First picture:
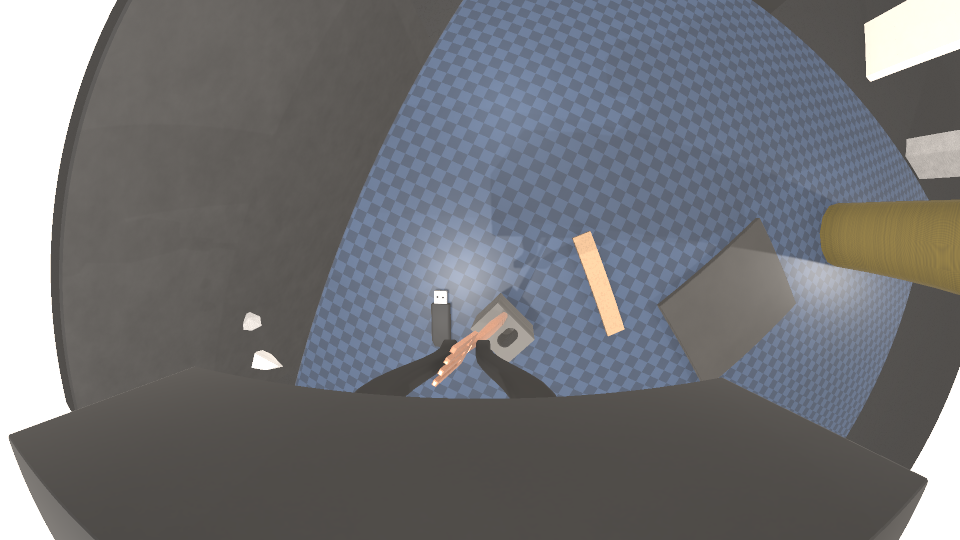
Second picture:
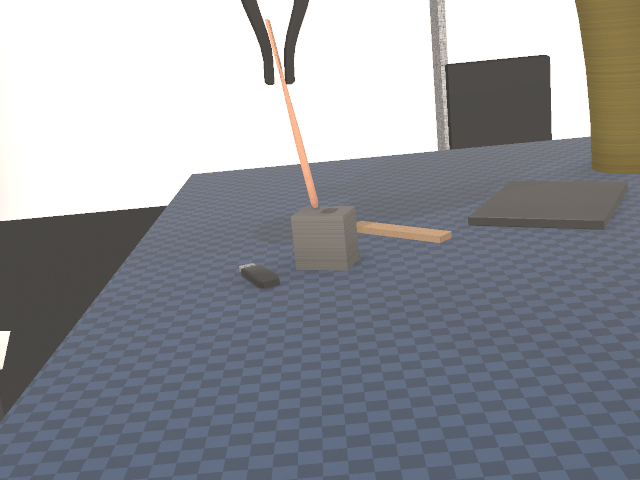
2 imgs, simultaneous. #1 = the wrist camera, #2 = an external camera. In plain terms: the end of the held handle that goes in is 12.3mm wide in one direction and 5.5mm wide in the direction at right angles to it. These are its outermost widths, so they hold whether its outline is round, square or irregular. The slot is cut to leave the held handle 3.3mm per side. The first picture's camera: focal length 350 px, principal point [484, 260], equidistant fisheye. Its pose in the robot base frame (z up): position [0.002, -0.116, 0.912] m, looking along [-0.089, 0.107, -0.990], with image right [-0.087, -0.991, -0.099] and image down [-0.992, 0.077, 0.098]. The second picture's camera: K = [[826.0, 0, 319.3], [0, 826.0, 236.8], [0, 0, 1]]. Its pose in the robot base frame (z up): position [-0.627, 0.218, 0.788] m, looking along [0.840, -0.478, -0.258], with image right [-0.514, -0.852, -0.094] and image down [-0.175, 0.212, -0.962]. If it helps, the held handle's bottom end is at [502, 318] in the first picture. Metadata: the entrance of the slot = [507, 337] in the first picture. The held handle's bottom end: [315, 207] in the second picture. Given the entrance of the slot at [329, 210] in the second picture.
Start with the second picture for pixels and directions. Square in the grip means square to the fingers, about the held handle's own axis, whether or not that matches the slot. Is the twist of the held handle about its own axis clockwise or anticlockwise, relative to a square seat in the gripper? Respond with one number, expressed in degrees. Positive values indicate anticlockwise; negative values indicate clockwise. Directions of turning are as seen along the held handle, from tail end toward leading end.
-29

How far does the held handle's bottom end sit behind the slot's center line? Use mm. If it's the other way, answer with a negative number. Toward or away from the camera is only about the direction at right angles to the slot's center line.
13.0

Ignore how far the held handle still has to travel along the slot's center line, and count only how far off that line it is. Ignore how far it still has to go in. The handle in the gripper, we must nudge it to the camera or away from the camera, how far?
To the camera, 13.0 mm.

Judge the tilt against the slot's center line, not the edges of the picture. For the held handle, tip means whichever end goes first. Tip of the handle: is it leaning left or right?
Right.

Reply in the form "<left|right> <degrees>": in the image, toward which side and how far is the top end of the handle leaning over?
left 9

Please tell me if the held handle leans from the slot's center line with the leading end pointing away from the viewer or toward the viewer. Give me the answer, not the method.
Toward

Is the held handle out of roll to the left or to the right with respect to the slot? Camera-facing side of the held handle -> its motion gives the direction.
Right
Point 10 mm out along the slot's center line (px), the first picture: [507, 341]
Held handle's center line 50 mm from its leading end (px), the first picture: [491, 328]
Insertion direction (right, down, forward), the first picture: [0.10, -0.10, 0.99]
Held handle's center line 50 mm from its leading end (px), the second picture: [300, 146]
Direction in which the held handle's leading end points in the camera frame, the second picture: [0.25, 0.95, 0.18]
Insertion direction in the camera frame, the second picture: [0.09, 0.96, 0.26]
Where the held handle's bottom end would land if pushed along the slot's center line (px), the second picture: [315, 208]
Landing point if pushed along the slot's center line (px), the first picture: [502, 318]
